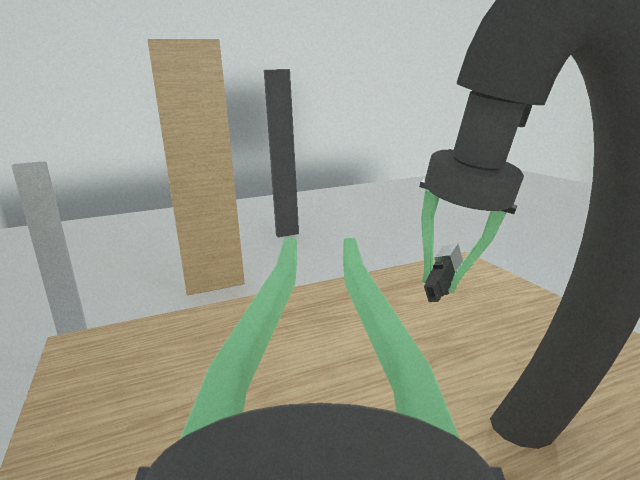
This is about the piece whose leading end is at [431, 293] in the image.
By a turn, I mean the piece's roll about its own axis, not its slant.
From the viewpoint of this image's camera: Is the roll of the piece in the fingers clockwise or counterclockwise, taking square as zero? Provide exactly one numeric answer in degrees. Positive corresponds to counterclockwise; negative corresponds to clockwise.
30
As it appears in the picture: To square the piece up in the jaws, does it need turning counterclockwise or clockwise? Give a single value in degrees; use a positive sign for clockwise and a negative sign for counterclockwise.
30
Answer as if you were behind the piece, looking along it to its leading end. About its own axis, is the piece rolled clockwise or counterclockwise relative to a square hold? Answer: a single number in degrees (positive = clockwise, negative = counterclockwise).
30
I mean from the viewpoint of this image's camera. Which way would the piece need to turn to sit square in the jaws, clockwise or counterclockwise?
Clockwise
